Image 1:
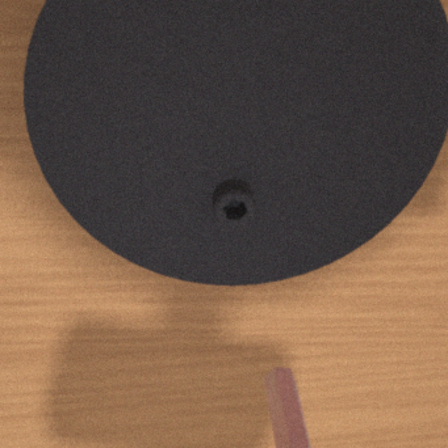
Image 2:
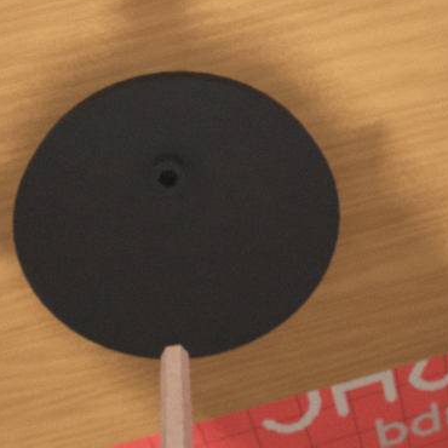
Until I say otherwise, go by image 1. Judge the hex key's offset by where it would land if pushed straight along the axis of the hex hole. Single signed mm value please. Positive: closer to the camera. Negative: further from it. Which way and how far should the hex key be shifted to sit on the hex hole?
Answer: -4.4

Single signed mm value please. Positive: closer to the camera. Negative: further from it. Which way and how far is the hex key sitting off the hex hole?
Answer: 4.4

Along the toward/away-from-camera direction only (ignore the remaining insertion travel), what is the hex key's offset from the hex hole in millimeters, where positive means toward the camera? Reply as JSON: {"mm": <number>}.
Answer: {"mm": 4.4}

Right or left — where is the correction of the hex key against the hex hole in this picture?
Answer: Left
